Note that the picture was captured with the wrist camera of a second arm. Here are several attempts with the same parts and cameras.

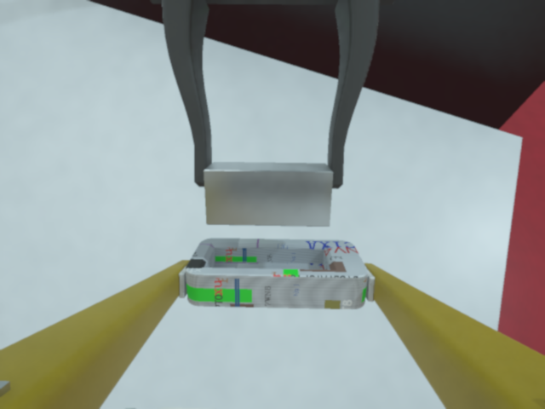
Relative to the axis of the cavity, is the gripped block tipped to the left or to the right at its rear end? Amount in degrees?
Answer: 0°
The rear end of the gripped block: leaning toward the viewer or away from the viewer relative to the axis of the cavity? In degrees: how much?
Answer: 0°
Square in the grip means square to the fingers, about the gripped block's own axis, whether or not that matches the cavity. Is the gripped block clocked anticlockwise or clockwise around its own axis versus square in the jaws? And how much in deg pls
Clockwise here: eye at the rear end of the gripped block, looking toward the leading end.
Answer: 0°
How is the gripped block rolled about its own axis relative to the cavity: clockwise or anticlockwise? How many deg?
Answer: 0°
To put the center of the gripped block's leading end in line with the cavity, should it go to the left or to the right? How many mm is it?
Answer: 0.0 mm
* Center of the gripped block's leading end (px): [268, 218]
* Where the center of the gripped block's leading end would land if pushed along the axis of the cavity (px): [268, 254]

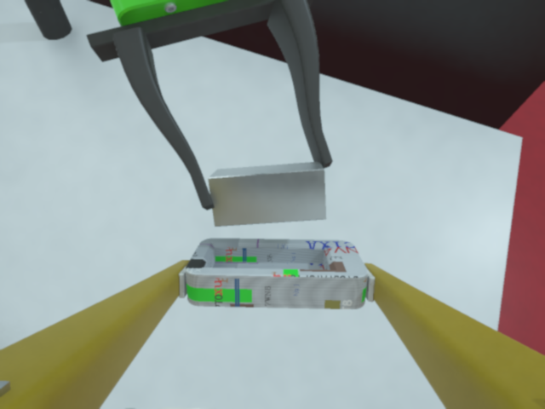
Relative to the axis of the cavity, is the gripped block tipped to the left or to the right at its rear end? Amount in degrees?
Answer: Left, 5°
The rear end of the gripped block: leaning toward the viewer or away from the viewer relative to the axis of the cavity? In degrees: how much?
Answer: 0°
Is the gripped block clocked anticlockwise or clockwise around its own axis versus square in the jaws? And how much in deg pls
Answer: Clockwise, 18°
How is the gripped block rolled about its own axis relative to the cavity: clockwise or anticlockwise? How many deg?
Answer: Clockwise, 1°
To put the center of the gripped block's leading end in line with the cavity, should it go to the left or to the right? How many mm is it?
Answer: Left, 1.1 mm
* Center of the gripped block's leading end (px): [270, 216]
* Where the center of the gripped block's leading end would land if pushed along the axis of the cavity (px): [270, 243]

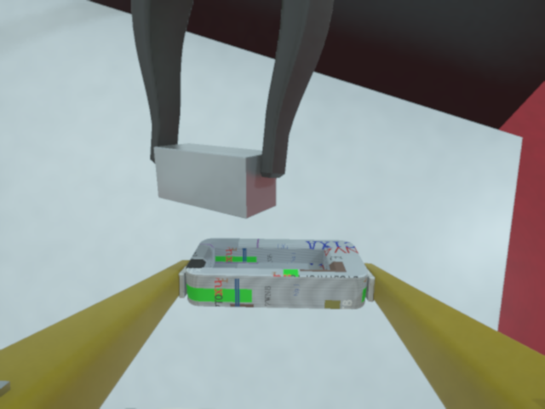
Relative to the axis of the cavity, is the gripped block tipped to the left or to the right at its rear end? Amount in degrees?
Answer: 0°
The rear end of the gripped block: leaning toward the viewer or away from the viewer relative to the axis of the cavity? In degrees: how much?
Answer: 0°
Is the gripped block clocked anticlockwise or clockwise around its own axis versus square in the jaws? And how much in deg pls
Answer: Clockwise, 6°
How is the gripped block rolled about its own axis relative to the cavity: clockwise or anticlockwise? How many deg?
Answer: Clockwise, 33°
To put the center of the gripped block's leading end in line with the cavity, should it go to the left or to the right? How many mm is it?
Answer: Right, 24.7 mm
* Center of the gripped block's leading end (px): [215, 202]
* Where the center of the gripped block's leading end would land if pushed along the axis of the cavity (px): [217, 253]

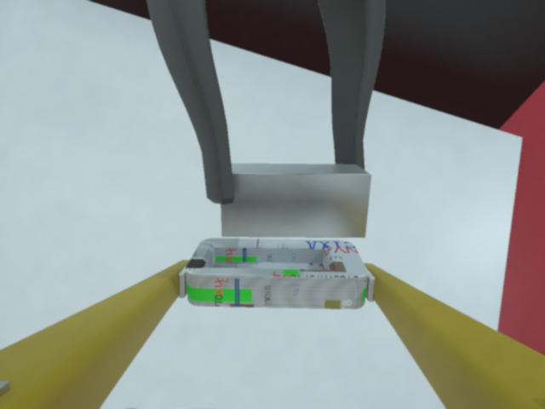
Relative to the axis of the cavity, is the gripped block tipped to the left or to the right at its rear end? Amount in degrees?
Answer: 0°
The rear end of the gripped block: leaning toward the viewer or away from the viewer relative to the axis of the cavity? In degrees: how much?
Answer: 0°
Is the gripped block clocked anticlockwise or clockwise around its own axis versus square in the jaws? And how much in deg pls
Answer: Clockwise, 31°
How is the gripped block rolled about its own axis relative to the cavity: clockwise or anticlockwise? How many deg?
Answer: Anticlockwise, 2°
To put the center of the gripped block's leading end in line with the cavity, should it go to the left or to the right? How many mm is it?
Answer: Left, 10.1 mm
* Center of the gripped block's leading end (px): [291, 227]
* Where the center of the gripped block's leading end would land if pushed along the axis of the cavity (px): [290, 276]

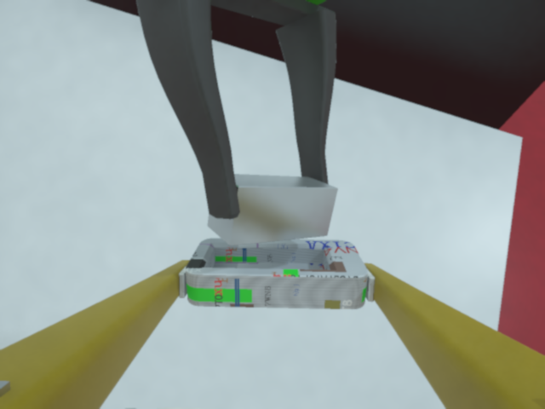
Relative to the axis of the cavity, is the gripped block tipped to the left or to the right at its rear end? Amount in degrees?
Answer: Right, 9°
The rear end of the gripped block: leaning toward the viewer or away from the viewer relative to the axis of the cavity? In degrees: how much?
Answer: Away, 1°
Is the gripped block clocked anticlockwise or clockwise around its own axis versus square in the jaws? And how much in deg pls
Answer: Clockwise, 14°
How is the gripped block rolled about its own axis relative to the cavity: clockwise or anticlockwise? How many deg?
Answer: Anticlockwise, 36°
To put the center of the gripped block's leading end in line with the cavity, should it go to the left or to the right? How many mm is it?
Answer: Left, 0.8 mm
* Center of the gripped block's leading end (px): [270, 231]
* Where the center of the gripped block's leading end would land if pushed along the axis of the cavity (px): [269, 257]

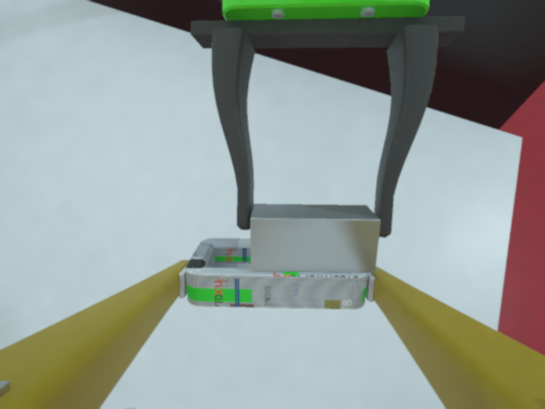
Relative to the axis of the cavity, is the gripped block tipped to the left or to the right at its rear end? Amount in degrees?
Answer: 0°
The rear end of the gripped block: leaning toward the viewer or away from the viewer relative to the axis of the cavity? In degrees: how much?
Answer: 0°
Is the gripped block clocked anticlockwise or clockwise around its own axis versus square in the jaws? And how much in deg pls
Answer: Anticlockwise, 7°
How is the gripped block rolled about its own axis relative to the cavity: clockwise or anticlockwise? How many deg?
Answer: Anticlockwise, 1°
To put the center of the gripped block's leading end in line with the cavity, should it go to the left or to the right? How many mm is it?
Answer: Left, 19.9 mm
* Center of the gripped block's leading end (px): [310, 261]
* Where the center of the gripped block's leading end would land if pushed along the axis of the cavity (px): [310, 261]

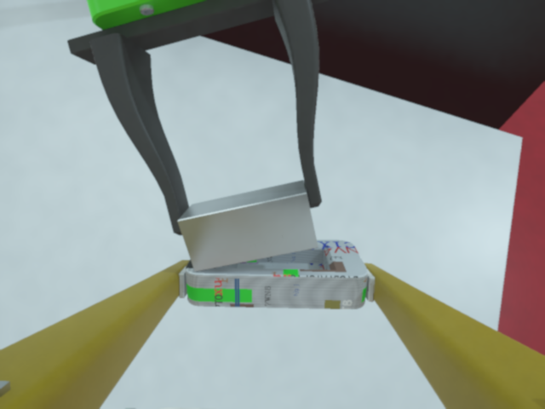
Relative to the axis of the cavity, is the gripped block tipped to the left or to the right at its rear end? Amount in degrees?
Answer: Left, 14°
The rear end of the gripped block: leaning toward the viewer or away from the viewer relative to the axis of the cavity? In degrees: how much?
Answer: Toward, 1°
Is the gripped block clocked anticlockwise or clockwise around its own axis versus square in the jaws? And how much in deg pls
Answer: 0°
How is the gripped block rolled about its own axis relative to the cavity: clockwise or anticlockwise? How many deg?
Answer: Clockwise, 1°
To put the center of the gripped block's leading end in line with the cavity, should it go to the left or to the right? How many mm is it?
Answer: Right, 5.1 mm
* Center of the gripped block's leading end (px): [257, 249]
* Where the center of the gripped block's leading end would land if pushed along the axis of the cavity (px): [257, 262]

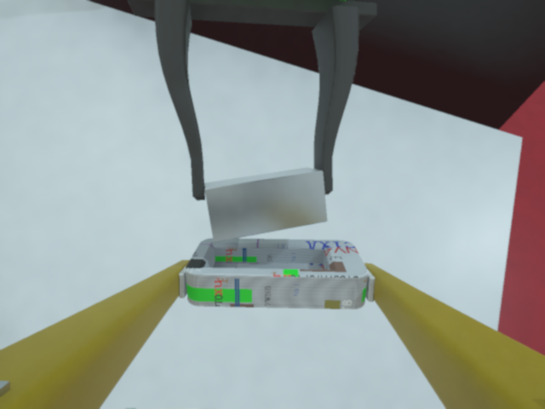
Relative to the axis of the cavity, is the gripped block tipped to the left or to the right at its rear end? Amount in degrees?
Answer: Left, 8°
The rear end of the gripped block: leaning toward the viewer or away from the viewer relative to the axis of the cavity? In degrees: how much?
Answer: Away, 4°
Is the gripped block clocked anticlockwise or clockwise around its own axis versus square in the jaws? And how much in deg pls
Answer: Anticlockwise, 1°
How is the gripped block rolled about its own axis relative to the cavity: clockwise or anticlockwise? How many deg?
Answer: Anticlockwise, 14°
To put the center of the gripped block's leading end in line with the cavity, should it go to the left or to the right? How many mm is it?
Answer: Right, 0.3 mm
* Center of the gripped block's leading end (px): [267, 226]
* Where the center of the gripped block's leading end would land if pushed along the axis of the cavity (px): [267, 249]
